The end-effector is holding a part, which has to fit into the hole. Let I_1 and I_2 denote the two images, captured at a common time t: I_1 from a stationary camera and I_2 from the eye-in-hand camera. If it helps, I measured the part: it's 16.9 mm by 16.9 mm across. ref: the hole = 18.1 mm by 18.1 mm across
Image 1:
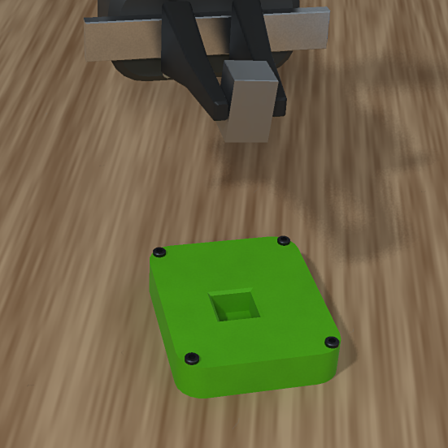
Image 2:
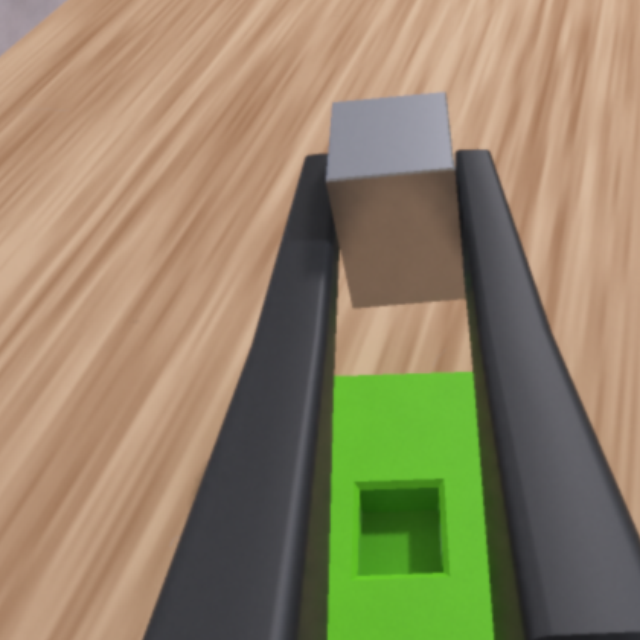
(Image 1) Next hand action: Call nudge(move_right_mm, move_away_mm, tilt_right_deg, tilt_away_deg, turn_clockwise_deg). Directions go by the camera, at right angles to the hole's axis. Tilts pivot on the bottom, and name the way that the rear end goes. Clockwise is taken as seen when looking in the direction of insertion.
nudge(2.7, 0.9, -5, -1, 0)
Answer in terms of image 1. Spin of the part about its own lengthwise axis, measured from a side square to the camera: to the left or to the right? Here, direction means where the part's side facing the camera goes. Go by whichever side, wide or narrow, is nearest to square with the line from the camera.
Right
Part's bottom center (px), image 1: (241, 131)
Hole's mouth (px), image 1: (235, 304)
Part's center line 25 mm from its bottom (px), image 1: (250, 73)
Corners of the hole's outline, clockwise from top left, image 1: (210, 293), (250, 289), (261, 315), (219, 319)
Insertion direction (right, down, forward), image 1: [-0.05, 0.83, 0.56]
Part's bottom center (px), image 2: (407, 261)
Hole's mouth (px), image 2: (399, 526)
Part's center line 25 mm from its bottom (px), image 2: (390, 141)
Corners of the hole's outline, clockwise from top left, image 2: (359, 487), (438, 484), (443, 570), (357, 573)
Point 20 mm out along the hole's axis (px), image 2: (397, 479)
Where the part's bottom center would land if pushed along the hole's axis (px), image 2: (412, 526)
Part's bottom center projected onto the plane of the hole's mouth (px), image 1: (229, 305)
